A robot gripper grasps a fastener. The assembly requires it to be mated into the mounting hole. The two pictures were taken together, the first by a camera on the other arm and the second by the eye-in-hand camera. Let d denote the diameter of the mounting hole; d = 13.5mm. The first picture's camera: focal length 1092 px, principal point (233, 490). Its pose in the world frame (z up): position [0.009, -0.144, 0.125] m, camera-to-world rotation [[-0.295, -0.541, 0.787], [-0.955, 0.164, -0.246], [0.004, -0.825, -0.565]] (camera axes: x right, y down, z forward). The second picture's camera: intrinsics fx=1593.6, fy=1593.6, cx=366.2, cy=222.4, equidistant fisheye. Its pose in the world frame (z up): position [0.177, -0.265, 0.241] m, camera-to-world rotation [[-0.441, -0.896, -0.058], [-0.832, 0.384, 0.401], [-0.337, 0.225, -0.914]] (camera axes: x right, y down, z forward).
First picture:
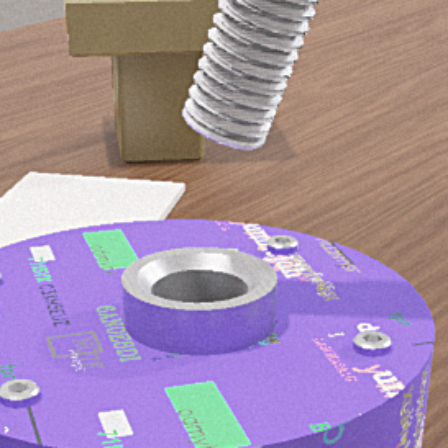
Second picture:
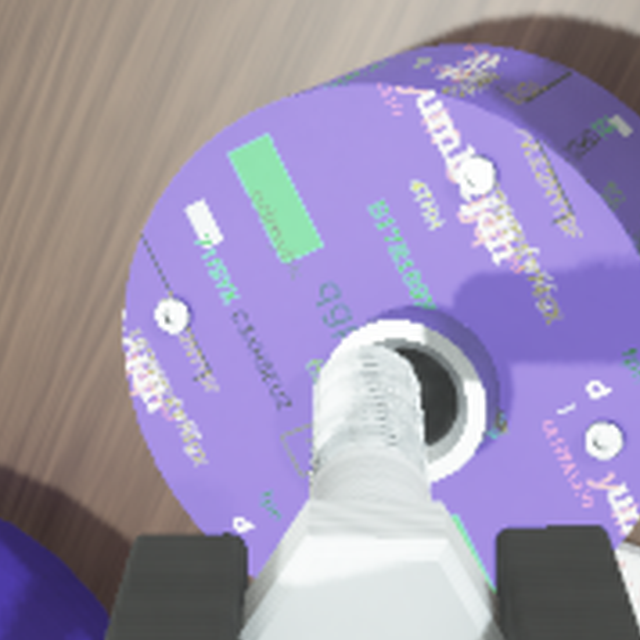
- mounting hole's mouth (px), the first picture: (199, 276)
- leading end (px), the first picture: (223, 128)
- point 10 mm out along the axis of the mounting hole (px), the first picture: (198, 206)
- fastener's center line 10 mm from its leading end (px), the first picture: (249, 56)
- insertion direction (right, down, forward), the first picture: [0.00, 0.82, 0.57]
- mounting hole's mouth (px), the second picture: (402, 403)
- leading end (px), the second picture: (367, 393)
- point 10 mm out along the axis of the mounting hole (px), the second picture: (375, 431)
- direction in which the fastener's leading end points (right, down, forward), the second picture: [-0.01, -0.25, 0.97]
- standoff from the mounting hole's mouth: 18 mm
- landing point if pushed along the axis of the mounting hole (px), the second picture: (417, 345)
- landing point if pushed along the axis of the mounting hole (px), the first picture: (223, 256)

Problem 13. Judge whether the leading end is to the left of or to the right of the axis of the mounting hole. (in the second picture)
right

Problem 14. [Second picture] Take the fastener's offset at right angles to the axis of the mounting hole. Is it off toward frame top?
Yes

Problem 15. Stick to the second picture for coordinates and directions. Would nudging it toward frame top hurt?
Yes

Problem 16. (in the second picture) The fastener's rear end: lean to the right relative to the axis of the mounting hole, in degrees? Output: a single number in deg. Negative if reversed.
20

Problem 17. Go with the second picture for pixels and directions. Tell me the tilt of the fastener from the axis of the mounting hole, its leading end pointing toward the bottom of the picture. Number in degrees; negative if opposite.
-1

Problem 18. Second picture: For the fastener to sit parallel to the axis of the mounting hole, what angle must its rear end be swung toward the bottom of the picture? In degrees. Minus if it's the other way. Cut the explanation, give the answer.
-1

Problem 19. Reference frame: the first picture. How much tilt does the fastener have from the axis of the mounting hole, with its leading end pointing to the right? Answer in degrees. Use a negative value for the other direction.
-19
